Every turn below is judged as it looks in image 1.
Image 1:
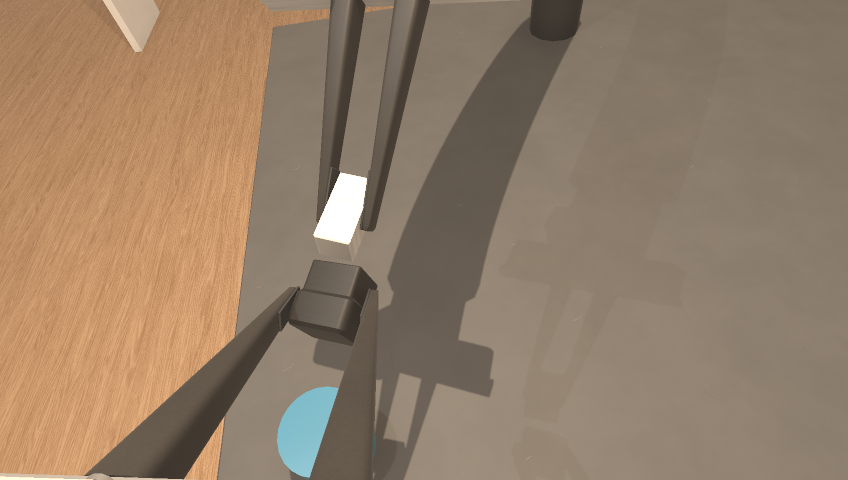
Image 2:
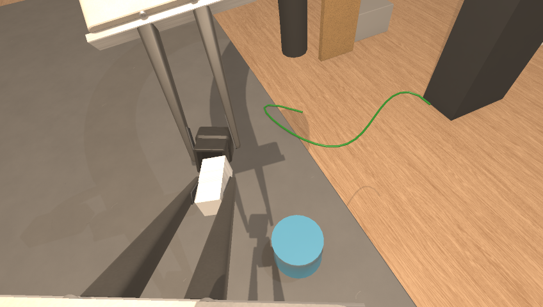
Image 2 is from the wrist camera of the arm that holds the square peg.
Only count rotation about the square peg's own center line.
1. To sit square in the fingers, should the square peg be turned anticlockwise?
Yes
